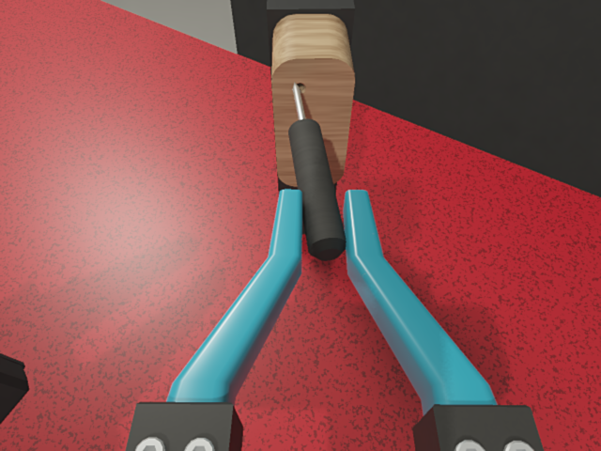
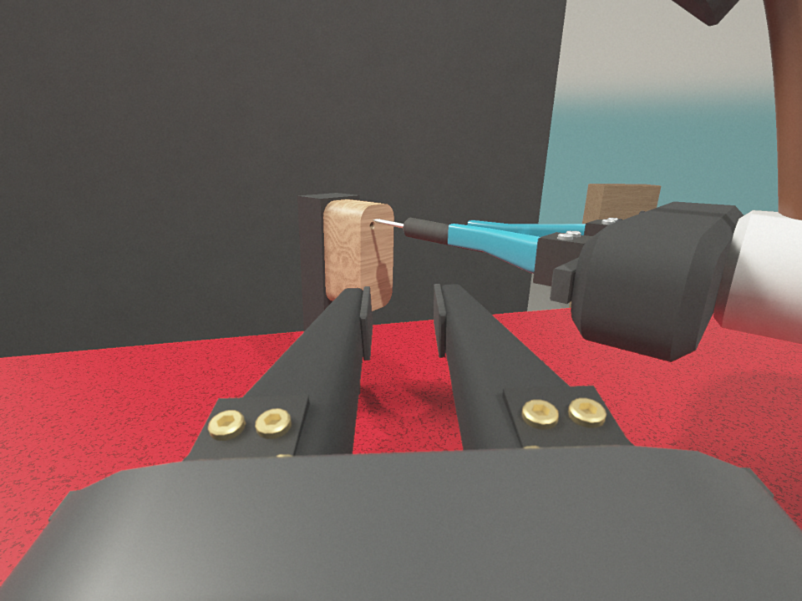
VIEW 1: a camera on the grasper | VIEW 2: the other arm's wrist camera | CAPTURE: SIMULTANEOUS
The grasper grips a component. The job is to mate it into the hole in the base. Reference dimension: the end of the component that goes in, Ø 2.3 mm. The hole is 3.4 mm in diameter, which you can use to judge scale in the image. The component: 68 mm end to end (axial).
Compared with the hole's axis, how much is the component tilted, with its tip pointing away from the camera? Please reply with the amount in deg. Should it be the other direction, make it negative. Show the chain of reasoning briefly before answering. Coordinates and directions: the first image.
Tip at x=294, y=82
50 mm back along its center line: x=317, y=197
If it were straight, that would be at x=297, y=192
The difference has a component of 7.5 px away from the camera
At about 2.38 px/mm, that's 7.5 / 2.38 = 3.2 mm
Its back end leans asin(3.2 / 50) = 4° that way, so its tip points towards the camera
=> -4

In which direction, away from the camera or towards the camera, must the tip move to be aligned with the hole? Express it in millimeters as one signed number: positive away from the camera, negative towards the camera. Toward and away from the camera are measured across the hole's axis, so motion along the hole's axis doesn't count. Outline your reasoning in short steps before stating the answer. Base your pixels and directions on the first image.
The first image: tip at x=294, y=82, hole at x=299, y=88
The second image: tip at x=372, y=220, hole at x=372, y=225
Let g be the gap along the axis, d the offset away from the first image's camera, and s the offset to the right in the first image
s ≈ -1.7 mm
In the first image it looks -2.0 mm out along the axis: 0.57 g + 0.82 d + 0.01 s = -2.0
In the second image it looks -3.1 mm across the axis (down is positive): 0.97 d - 0.23 s = -3.1
Solving: g = 1.7 mm, d = -3.6 mm
=> +3.6
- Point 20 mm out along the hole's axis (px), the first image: x=301, y=125
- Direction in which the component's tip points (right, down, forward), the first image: [-0.14, -0.83, 0.54]
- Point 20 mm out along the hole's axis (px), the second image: x=400, y=230
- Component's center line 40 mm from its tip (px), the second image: x=436, y=232
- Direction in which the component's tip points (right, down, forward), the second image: [-0.85, -0.25, 0.47]
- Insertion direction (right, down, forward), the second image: [-0.79, -0.22, 0.58]
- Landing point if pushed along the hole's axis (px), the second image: x=370, y=219
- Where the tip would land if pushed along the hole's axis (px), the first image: x=294, y=79
